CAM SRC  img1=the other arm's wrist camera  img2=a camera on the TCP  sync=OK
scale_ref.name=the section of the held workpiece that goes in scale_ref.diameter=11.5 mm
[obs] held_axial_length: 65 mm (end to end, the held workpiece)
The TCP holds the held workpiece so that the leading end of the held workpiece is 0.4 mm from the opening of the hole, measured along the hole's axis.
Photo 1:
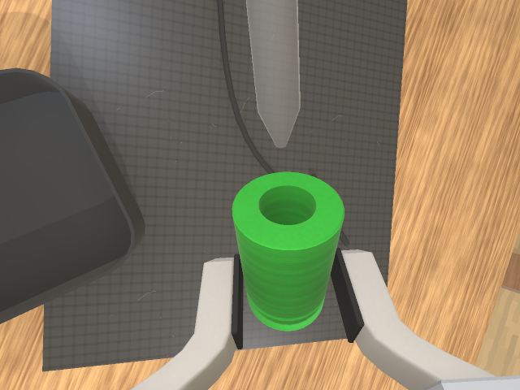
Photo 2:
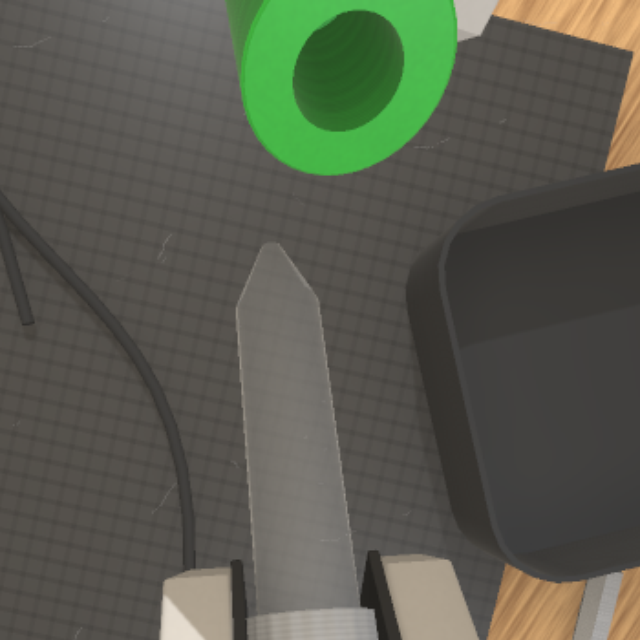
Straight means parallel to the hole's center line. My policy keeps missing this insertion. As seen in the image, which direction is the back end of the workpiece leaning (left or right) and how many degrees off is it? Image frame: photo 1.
Left, 3.8 degrees
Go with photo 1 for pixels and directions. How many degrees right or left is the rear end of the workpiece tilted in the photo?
3.8° left.
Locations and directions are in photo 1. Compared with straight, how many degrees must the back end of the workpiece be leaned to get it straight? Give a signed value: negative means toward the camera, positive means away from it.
-11.7°
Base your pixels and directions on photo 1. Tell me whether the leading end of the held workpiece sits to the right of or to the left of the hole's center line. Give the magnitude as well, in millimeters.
left, 1.6 mm
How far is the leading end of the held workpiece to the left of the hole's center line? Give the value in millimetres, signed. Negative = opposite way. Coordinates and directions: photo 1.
1.6
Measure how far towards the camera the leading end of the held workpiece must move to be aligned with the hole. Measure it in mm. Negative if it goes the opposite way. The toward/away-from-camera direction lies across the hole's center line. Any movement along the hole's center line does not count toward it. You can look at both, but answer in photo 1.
23.9
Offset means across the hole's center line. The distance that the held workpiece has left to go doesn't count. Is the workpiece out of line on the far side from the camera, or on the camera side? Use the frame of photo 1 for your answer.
On the far side from the camera, 23.9 mm.
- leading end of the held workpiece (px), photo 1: x=281, y=146
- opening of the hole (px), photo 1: x=287, y=203
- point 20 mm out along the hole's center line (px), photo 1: x=289, y=116
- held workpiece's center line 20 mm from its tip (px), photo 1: x=276, y=69
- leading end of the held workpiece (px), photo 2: x=270, y=248
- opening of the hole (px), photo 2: x=347, y=75
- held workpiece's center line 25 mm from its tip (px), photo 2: x=287, y=403
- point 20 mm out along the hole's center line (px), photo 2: x=388, y=175
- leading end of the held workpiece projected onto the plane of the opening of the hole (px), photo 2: x=270, y=246
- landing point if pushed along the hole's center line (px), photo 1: x=281, y=147
